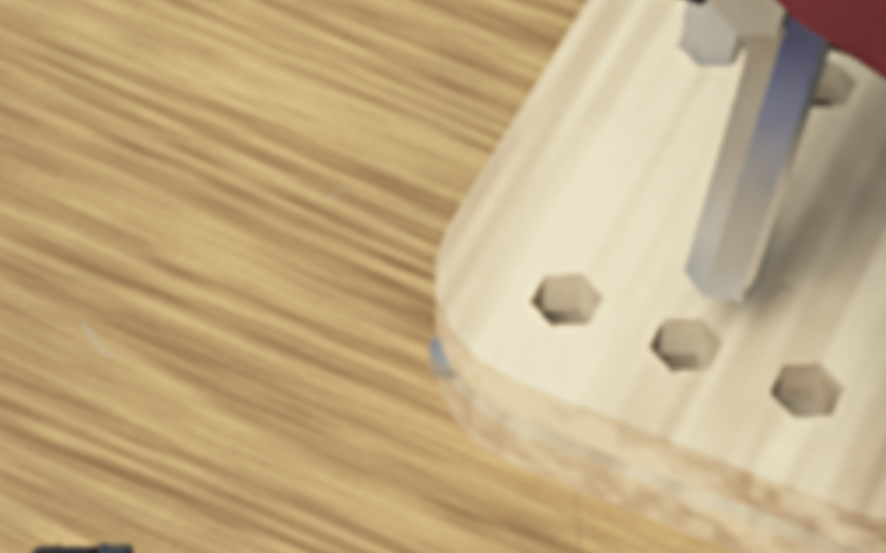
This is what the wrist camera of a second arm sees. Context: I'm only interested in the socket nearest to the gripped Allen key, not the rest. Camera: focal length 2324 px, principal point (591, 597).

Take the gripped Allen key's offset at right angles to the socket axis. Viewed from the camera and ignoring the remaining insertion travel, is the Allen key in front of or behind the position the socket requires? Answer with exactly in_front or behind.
behind
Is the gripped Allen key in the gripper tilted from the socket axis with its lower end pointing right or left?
Left
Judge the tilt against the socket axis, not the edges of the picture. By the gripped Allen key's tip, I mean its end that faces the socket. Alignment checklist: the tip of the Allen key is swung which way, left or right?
left
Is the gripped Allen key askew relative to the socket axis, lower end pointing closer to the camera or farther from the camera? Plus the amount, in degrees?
Closer, 3°
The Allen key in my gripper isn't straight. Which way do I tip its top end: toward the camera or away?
Toward the camera.
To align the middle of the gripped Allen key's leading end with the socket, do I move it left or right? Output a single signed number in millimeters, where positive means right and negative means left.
-2.4
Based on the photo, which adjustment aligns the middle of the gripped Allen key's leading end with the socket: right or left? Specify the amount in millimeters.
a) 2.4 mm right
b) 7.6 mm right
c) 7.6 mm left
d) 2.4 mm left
d
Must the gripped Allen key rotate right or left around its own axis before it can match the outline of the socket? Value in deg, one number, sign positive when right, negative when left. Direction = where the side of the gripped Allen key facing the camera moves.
6
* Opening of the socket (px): (685, 344)
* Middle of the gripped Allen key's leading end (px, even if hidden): (718, 277)
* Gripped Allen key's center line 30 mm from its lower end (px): (782, 71)
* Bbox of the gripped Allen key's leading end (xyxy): [689, 255, 747, 299]
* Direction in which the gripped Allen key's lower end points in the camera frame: [-0.16, 0.55, 0.82]
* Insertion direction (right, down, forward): [-0.05, 0.52, 0.85]
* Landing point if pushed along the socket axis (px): (708, 339)
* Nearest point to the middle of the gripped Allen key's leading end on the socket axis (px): (694, 282)
